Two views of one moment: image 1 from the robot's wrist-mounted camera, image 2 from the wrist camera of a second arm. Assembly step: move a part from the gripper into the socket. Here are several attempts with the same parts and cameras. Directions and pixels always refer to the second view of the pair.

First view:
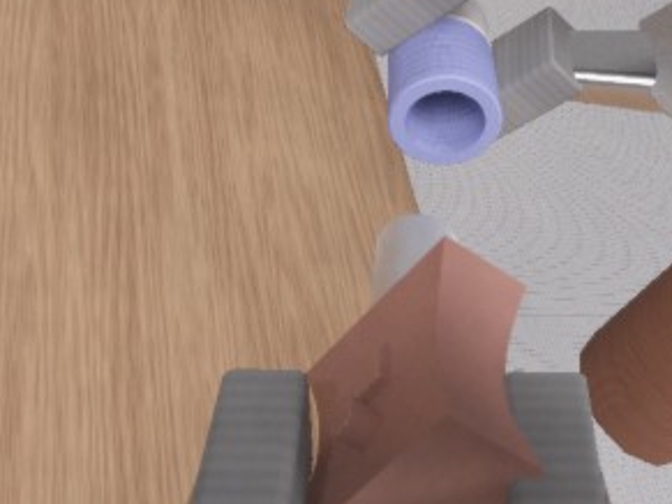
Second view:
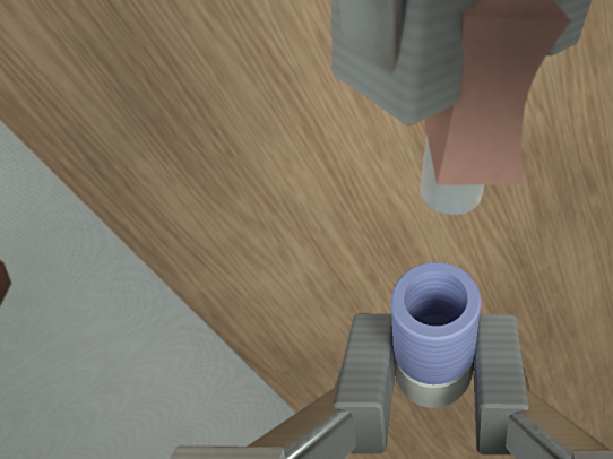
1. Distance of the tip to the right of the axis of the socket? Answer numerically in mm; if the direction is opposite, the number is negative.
2
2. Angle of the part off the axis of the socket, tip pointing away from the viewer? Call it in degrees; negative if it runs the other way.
1
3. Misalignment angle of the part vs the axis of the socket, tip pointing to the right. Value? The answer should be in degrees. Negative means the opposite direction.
-5
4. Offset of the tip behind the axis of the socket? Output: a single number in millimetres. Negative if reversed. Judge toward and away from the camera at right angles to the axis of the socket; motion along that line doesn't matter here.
5
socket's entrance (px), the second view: (436, 297)

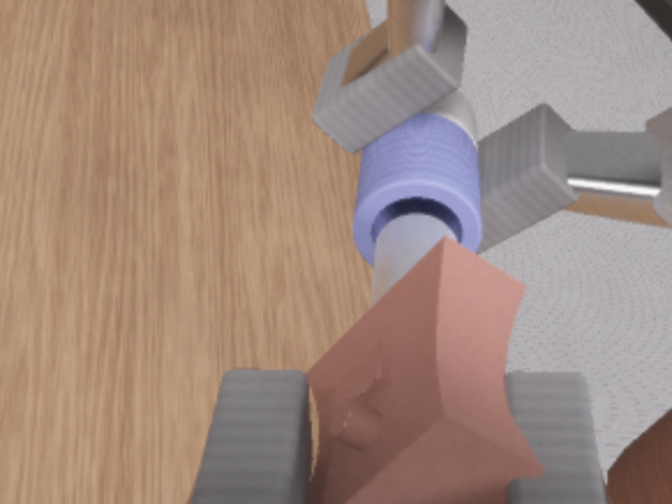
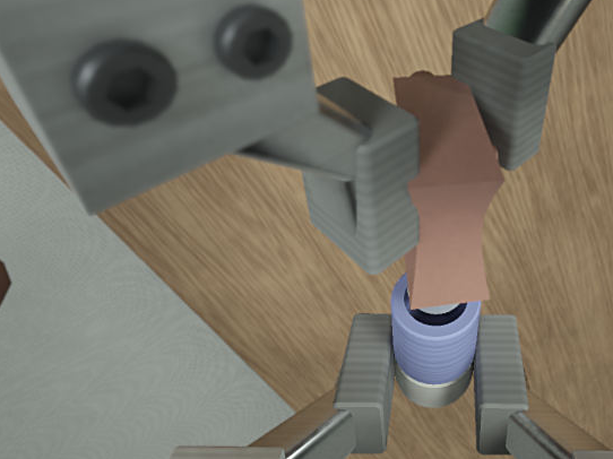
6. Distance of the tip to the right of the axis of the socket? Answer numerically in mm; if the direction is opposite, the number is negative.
0
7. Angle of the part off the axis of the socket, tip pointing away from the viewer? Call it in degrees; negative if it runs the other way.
0
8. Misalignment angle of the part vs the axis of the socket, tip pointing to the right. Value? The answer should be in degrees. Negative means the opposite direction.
0
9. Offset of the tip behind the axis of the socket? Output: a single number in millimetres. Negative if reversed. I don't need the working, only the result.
0
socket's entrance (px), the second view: (436, 297)

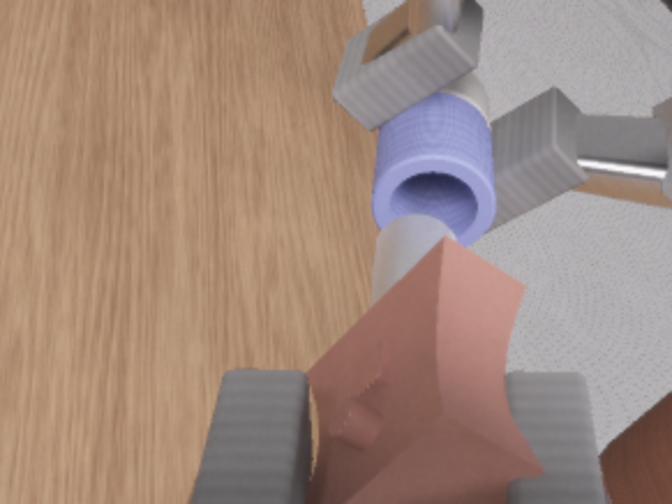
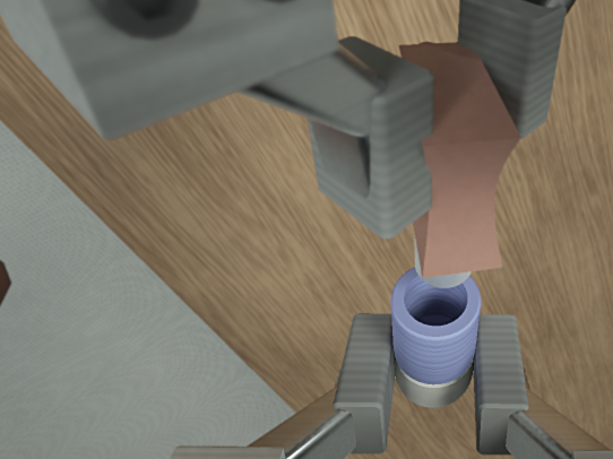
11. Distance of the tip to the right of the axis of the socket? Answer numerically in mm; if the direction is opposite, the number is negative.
1
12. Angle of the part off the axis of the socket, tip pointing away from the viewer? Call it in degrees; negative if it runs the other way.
0
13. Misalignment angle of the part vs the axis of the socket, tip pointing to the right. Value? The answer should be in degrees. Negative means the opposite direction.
0
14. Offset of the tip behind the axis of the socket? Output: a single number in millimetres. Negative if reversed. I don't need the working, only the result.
2
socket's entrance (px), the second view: (436, 297)
